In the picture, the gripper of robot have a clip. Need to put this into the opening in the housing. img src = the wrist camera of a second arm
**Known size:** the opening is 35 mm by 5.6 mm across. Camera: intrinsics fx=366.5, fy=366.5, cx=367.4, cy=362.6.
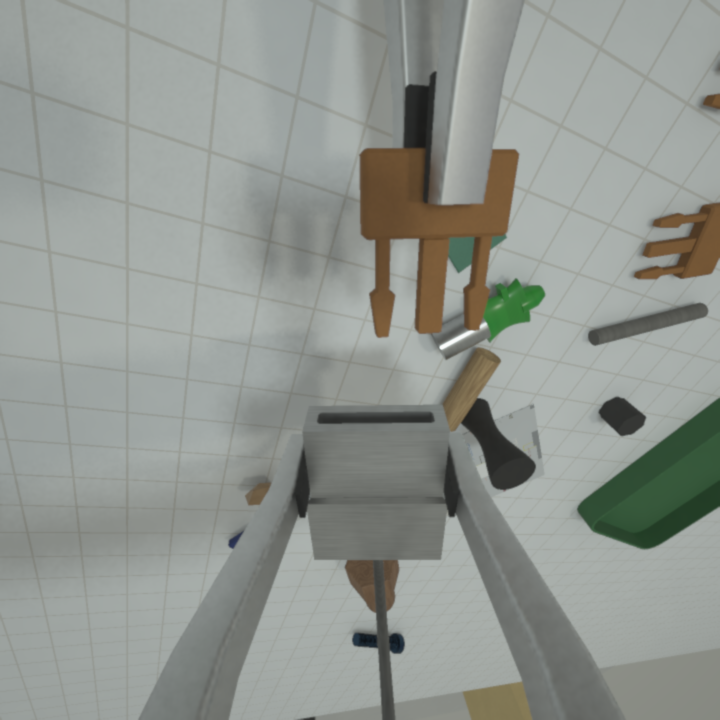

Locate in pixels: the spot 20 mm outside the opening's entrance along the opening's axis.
(374, 358)
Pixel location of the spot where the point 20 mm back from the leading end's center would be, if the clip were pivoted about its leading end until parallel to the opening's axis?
(431, 261)
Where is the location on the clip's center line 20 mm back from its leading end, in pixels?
(432, 260)
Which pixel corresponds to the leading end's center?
(427, 331)
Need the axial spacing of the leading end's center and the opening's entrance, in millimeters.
24.4
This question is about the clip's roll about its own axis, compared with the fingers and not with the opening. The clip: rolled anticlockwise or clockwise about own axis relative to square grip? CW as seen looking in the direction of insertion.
Clockwise
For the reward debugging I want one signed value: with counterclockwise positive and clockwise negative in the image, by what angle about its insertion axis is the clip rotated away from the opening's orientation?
11°
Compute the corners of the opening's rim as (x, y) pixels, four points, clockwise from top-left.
(318, 412), (432, 411), (435, 422), (316, 424)
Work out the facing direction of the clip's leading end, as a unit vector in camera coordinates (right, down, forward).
[0.01, 0.90, 0.44]
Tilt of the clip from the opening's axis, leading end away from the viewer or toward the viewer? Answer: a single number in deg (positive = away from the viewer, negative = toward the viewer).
-2
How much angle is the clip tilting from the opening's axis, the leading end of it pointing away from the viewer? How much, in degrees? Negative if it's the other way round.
-2
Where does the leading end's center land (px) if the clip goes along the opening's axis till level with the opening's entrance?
(423, 401)
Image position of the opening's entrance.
(375, 417)
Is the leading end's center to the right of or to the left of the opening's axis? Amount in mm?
14.5 mm right
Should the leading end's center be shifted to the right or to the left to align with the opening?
Left
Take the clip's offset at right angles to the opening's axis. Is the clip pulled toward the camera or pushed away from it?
pushed
